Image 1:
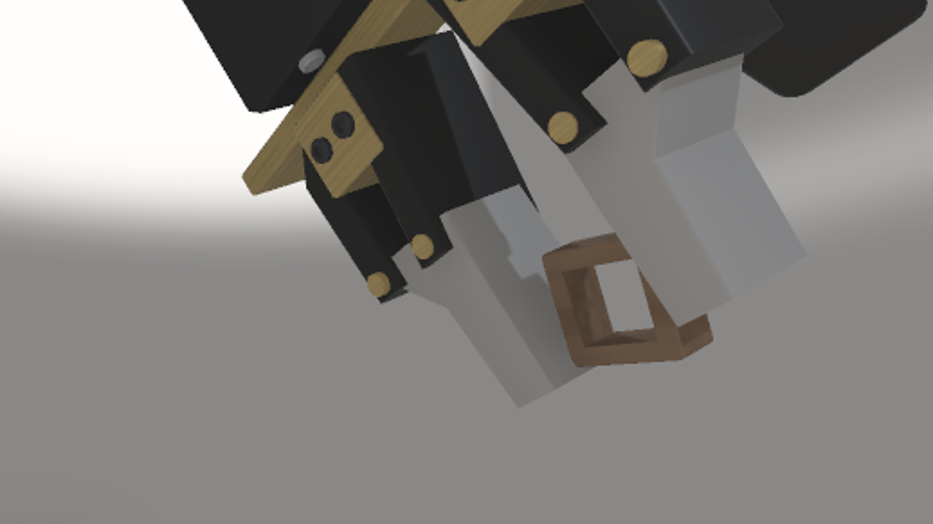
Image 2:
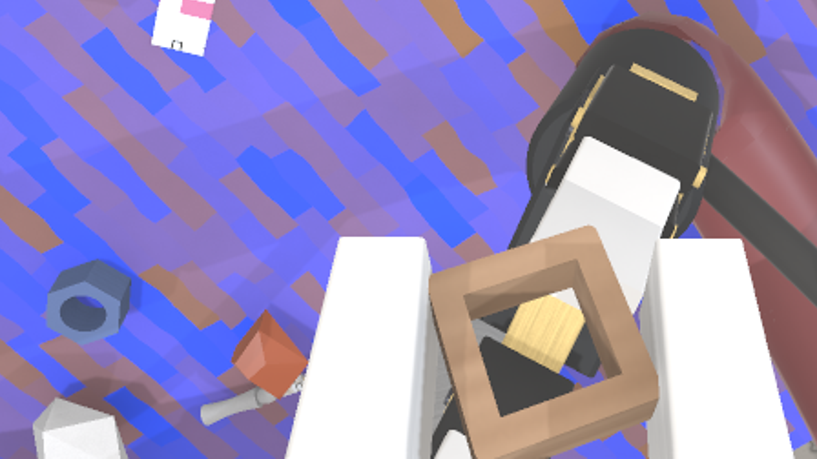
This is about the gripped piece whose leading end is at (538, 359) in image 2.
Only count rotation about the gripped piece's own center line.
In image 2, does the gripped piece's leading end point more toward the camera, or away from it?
away
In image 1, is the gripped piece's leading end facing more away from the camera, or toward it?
toward
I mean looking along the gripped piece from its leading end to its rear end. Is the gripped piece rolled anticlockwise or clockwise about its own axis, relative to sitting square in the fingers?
clockwise
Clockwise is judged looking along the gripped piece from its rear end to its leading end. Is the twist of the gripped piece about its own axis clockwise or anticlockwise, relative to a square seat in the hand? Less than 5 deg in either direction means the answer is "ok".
anticlockwise
